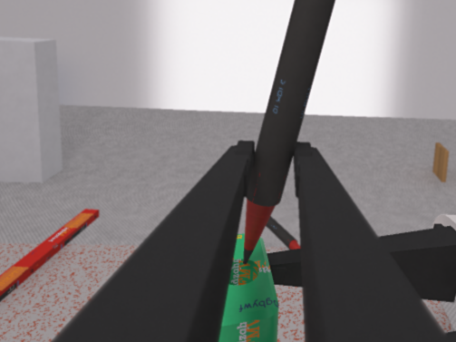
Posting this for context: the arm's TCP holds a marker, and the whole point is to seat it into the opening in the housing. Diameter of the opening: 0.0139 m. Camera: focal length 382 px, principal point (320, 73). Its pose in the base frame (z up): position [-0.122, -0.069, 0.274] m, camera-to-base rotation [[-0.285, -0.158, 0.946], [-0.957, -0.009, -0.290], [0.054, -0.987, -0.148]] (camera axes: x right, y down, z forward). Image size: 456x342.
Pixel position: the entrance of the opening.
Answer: (239, 271)
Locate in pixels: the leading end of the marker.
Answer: (244, 263)
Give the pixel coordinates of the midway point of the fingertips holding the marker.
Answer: (274, 150)
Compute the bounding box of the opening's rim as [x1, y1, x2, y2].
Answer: [219, 258, 259, 285]
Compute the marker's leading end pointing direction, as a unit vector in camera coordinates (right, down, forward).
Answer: [-0.26, 0.95, 0.15]
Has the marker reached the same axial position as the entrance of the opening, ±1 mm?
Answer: yes
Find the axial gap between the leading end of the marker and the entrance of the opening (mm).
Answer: 0 mm
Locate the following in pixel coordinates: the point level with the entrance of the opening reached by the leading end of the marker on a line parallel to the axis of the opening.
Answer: (244, 264)
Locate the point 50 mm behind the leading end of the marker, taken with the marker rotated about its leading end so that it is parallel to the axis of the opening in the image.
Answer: (248, 131)
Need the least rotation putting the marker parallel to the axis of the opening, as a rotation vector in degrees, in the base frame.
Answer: [-12, 3, 0]
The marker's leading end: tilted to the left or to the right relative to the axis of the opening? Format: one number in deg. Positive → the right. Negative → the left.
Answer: -11.9
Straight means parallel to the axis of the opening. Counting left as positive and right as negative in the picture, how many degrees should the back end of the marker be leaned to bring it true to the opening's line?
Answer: 11.9°
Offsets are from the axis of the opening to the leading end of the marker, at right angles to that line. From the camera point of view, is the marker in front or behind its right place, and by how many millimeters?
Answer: Behind, 4 mm
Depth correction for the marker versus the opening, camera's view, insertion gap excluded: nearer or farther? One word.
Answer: nearer
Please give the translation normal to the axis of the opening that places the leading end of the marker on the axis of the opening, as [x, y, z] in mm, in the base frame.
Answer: [-3.6, 2.1, -0.1]
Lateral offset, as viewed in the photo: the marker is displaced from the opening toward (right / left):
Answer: Right
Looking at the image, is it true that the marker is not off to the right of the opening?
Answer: No
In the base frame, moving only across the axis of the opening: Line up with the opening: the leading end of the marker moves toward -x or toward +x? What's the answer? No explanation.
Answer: -x
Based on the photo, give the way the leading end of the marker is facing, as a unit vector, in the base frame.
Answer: [0.07, 0.20, -0.98]
